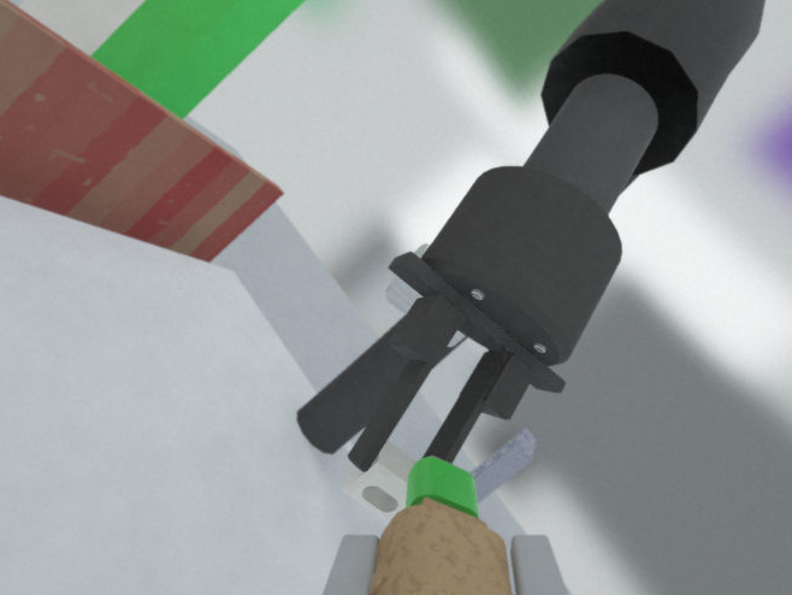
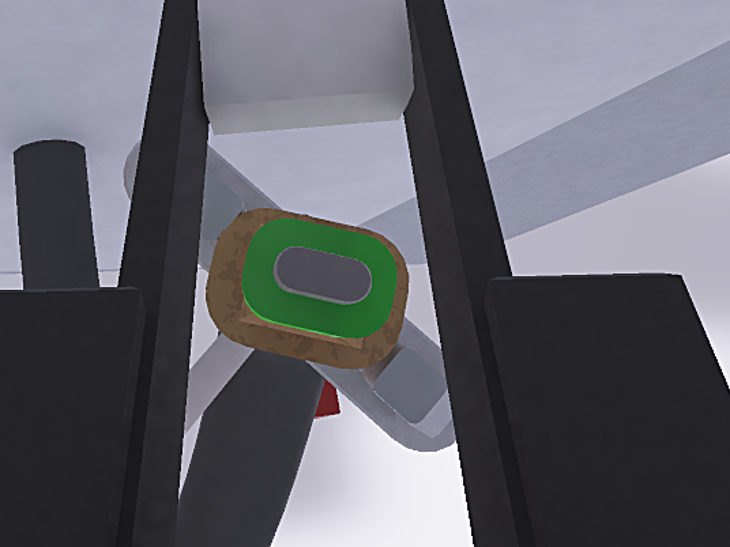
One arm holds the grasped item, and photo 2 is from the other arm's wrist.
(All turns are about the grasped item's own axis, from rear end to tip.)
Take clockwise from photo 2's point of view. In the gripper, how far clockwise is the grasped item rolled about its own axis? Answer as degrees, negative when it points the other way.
-28.7

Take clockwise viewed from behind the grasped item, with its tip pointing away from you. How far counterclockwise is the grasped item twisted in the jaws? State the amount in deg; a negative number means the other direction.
-28.7

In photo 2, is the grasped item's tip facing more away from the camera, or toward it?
toward

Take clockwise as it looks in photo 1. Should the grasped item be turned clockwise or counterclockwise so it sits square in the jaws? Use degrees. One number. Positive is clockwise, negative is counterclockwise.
-28.7
